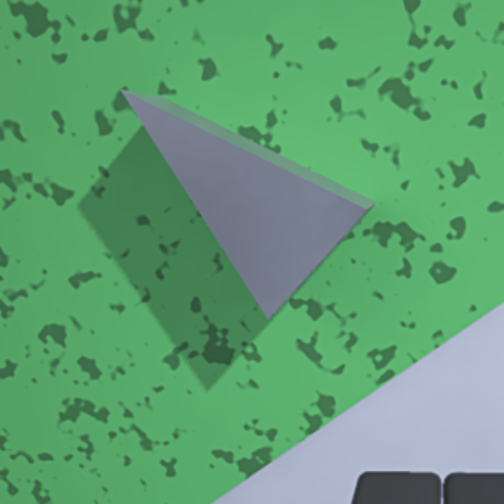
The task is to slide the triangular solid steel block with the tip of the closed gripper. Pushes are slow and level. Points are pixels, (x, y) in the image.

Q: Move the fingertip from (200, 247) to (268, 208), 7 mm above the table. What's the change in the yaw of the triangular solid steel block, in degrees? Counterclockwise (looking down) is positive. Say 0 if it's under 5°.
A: 0
